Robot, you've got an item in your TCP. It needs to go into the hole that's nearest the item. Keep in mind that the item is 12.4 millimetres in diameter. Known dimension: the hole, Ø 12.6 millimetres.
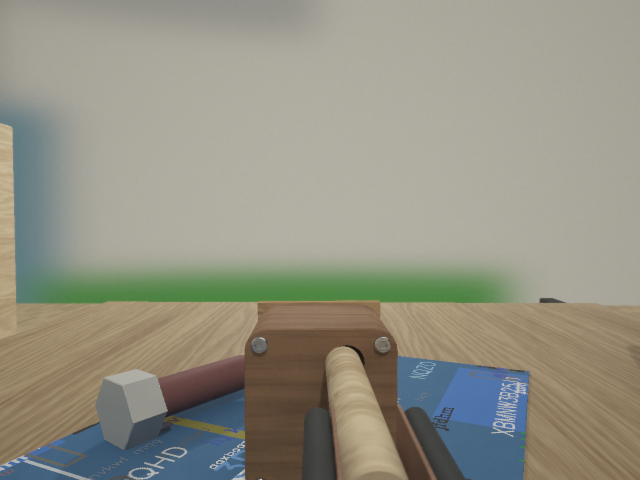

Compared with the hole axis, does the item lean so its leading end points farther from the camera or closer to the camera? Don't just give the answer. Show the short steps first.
If it were straight, the item would be seen about 17° from end-on
It's seen about 15° from end-on
Its rear end leans 17 - 15 = 2° closer to the camera, so its leading end points farther from the camera
Answer: farther
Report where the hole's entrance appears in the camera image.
(346, 363)
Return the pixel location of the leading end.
(343, 364)
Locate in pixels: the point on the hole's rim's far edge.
(350, 380)
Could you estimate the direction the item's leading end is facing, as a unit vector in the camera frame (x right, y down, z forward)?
[-0.01, 0.01, 1.00]
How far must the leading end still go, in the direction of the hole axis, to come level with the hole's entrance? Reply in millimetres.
1.7 mm
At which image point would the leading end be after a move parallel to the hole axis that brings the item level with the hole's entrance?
(342, 363)
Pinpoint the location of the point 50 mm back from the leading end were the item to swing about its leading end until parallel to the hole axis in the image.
(356, 425)
